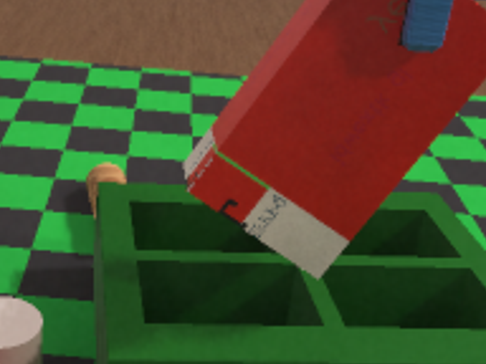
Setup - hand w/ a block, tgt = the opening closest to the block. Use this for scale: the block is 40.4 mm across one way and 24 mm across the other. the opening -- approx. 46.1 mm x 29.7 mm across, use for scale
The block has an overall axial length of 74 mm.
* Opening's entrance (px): [225, 291]
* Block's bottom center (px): [248, 219]
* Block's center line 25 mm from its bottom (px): [307, 143]
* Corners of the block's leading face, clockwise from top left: [183, 163], [301, 243], [318, 279], [186, 191]
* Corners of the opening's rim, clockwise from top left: [136, 259], [297, 263], [324, 326], [144, 323]
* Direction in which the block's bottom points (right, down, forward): [-0.57, 0.78, 0.25]
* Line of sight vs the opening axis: 57°
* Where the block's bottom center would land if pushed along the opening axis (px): [238, 286]
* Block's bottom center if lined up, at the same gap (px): [235, 223]
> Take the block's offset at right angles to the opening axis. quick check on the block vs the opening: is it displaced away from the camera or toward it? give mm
away from the camera, 3 mm
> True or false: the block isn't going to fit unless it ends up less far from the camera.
True
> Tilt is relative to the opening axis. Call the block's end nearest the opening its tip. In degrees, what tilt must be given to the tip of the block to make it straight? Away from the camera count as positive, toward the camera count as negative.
+14°
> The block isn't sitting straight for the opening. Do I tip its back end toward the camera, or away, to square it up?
Toward
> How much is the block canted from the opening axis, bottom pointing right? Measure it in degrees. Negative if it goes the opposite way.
-29
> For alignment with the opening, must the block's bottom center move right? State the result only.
No
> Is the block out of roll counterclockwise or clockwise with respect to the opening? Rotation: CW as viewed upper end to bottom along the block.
Clockwise
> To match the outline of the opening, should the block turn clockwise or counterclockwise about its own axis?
Counterclockwise
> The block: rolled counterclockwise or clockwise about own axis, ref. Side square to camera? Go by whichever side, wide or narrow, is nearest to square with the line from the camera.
Counterclockwise
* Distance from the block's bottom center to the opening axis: 5 mm
